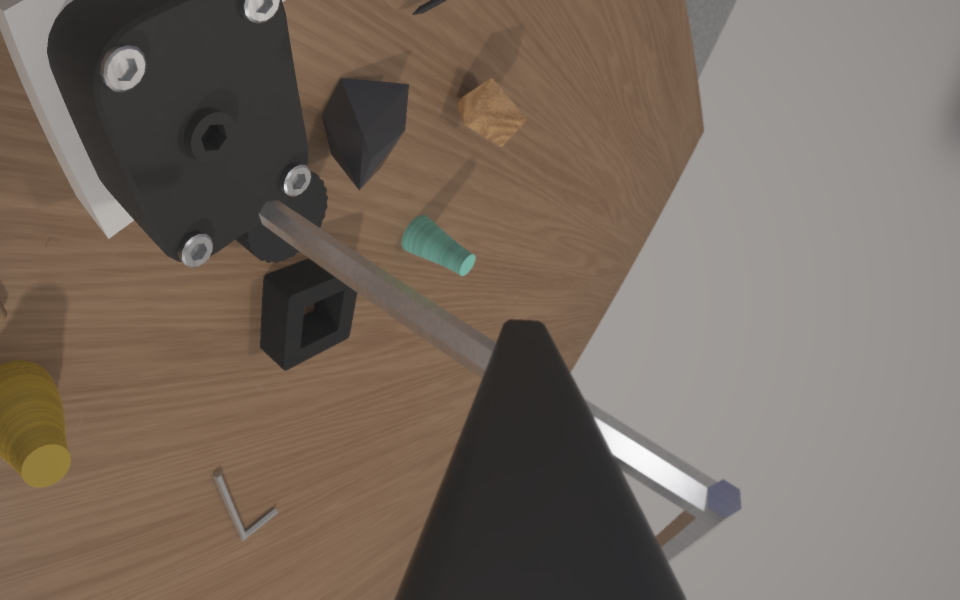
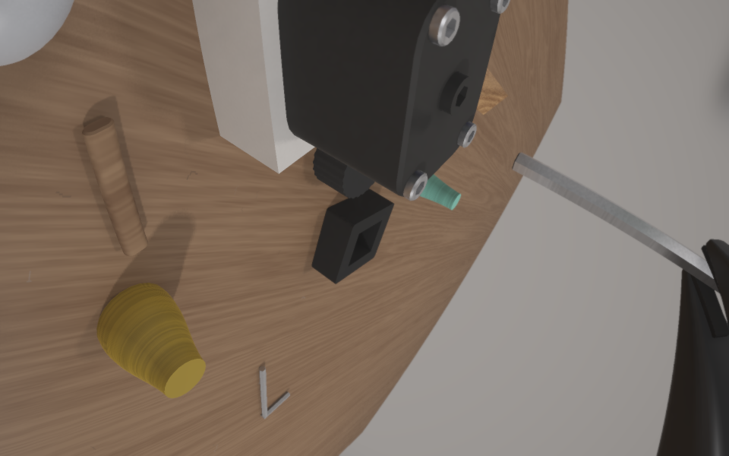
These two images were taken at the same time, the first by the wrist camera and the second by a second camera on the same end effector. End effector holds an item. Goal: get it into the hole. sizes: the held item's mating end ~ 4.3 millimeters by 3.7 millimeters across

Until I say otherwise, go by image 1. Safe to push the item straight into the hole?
Not yet. Shift the item 4.4 mm up in the image and 5.6 mm towards the camera. Then push it straight in.

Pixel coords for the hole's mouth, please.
[214, 137]

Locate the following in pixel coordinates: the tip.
[269, 211]

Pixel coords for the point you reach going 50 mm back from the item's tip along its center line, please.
[551, 401]

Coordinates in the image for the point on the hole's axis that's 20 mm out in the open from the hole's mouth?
[285, 185]

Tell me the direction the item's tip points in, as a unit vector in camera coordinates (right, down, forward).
[-0.79, -0.48, 0.38]

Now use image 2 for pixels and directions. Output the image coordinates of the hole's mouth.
[461, 96]

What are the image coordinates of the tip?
[516, 160]

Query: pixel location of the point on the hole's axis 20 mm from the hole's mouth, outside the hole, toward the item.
[553, 143]

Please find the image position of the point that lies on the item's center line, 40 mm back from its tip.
[688, 260]

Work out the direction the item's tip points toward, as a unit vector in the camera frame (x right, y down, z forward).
[-0.79, -0.48, 0.38]

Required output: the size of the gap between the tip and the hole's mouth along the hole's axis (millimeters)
14.8 mm

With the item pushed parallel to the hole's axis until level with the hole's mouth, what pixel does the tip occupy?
[452, 126]

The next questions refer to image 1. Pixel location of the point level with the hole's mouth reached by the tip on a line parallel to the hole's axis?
[219, 175]

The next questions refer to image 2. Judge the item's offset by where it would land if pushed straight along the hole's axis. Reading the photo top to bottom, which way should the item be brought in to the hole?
Toward the top
